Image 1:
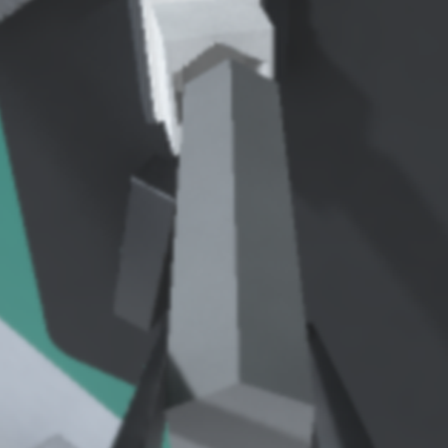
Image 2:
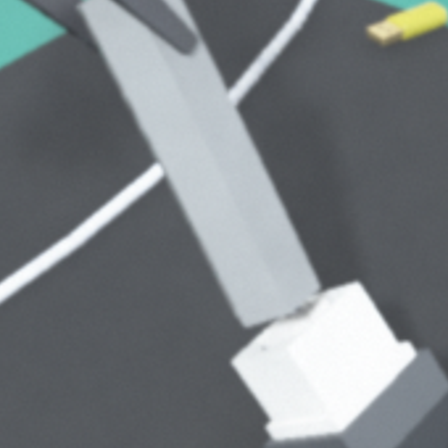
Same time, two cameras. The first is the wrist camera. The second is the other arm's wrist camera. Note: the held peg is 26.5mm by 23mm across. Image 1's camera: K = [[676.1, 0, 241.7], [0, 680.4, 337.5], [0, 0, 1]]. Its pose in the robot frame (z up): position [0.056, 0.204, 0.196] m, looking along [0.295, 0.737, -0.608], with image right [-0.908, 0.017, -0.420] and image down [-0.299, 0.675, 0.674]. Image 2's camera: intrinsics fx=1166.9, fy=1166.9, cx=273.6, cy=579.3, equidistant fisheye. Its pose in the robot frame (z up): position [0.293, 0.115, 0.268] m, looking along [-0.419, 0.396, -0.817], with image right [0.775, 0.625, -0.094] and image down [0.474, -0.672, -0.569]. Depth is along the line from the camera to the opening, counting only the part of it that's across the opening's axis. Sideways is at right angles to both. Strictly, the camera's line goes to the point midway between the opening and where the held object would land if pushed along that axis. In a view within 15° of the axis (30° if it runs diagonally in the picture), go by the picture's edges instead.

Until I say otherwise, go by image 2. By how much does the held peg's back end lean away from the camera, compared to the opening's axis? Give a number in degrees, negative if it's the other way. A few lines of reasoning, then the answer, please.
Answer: If it were straight, the held peg would be seen about 78° from end-on
It's seen about 70° from end-on
Its back end leans 78 - 70 = 8° toward the camera, so its tip points away from the camera
Final answer: -8
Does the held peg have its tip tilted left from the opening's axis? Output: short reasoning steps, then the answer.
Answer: Tip at (277,300)
50 mm back along its center line: (198,141)
If it were straight, that would be at (174,151)
The difference has a component of 25.4 px right
At about 3.8 px/mm, that's 25.4 / 3.8 = 6.7 mm
Its back end leans asin(6.7 / 50) = 8° that way, so its tip points left
Final answer: yes
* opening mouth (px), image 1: (221,94)
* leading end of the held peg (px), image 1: (231,108)
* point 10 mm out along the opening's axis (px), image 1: (229,114)
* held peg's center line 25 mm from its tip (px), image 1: (233,167)
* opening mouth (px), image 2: (294,322)
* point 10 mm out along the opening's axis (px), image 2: (274,292)
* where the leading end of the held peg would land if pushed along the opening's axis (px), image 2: (291,322)
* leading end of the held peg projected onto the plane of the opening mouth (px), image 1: (225,94)
